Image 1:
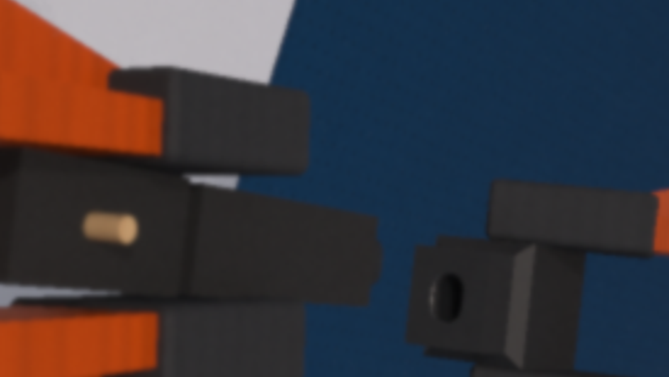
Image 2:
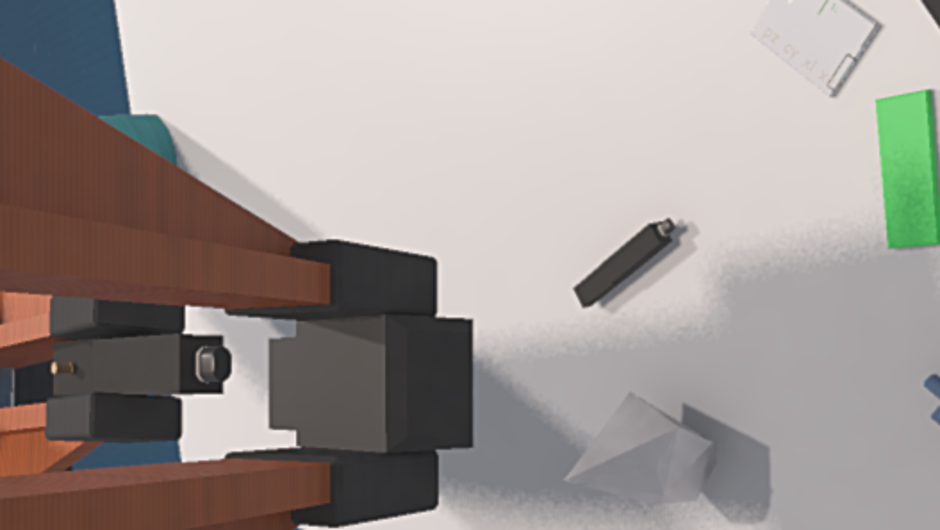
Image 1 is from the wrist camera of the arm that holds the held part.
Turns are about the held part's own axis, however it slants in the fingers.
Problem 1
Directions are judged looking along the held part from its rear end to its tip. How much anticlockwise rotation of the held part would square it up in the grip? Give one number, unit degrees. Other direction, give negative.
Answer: 4

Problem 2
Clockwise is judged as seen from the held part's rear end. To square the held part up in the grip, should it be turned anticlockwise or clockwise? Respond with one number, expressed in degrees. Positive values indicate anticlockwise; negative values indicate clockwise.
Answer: 4

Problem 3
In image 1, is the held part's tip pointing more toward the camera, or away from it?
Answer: Away

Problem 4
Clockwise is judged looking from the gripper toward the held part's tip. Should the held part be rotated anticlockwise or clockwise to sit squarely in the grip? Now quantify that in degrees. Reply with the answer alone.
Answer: 4° anticlockwise
